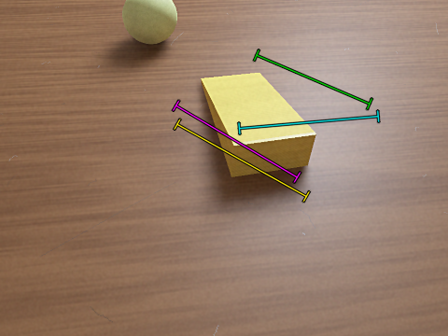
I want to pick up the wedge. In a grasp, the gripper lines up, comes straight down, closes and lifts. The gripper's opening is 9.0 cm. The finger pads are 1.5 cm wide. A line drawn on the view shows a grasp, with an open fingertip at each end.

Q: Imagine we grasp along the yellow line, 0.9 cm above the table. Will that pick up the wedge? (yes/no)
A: no
